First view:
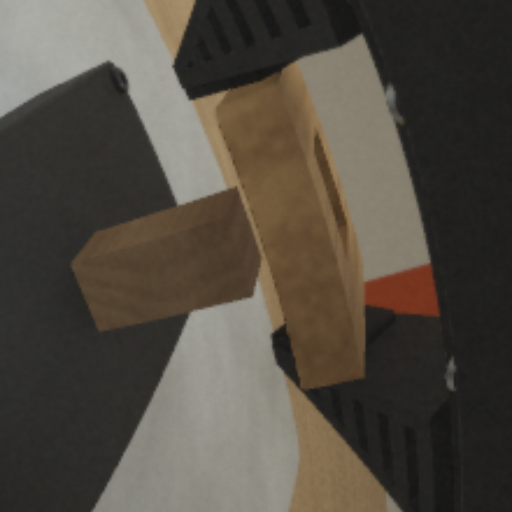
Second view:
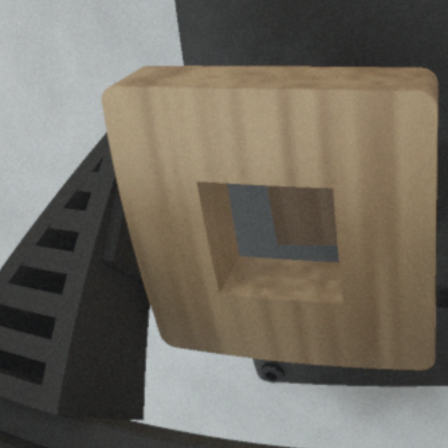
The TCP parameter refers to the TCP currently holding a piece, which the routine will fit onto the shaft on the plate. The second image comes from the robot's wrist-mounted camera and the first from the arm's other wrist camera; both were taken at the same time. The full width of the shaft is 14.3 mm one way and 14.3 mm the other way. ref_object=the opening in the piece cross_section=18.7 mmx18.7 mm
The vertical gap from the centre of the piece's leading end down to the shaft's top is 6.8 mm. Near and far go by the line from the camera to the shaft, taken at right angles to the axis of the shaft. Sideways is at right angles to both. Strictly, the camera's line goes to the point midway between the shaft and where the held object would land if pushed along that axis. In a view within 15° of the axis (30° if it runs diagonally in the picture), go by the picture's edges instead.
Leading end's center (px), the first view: [279, 209]
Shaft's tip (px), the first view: [245, 239]
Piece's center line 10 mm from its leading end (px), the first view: [331, 192]
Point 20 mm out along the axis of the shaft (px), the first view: [352, 206]
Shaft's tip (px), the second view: [312, 208]
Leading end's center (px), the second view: [288, 209]
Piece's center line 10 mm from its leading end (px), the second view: [271, 245]
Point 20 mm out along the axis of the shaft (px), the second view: [283, 282]
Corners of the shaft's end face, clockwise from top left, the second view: [263, 170], [350, 169], [359, 245], [277, 244]
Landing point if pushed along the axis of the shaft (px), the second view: [298, 188]
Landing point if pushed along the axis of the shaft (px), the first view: [244, 220]
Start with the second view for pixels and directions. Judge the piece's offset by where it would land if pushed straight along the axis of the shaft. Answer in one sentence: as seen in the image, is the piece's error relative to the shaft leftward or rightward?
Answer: Its error is leftward.
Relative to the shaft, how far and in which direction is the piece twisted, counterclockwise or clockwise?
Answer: It's twisted 3° clockwise.
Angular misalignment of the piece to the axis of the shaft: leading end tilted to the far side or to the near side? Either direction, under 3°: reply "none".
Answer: none
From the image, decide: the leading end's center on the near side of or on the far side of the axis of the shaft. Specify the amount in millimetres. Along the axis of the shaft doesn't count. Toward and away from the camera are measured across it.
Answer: 2.5 mm to the near side
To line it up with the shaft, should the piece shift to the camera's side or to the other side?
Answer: the other side
